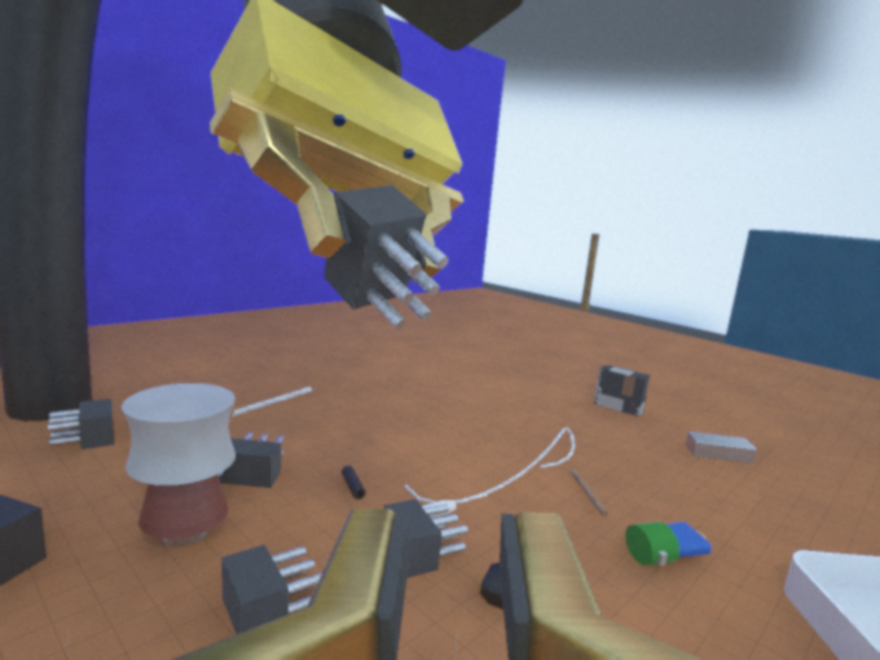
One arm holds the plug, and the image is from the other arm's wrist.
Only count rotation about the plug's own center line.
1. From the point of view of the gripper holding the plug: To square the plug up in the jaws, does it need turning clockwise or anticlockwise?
Anticlockwise
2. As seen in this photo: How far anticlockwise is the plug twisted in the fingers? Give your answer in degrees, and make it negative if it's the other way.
+21.6
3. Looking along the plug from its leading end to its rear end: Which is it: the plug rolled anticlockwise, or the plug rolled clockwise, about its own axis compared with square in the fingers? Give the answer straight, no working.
Anticlockwise
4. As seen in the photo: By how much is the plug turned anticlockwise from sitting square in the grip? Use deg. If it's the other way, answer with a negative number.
+21.6
